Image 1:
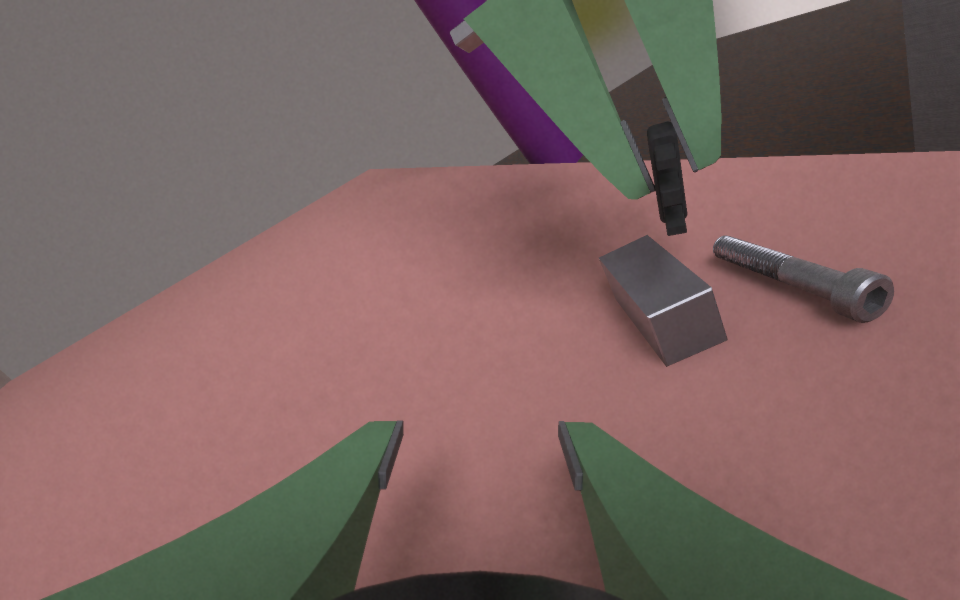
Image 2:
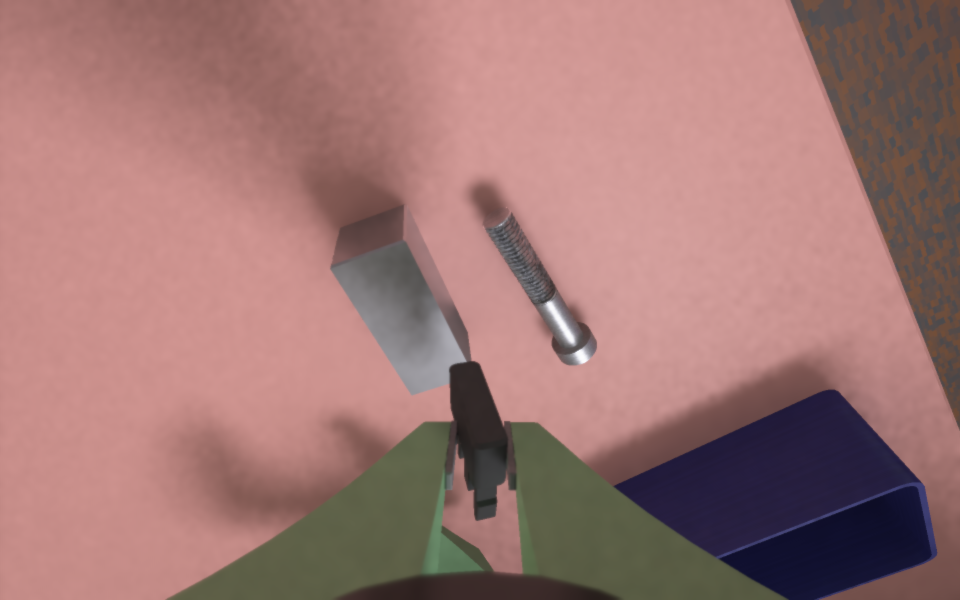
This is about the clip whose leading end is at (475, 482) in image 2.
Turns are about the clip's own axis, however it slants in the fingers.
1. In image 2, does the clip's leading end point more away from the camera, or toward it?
away

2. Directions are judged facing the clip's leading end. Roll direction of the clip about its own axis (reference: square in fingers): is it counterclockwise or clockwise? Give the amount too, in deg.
15° clockwise

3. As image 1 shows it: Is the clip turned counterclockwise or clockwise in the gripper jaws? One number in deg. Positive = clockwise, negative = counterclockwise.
15
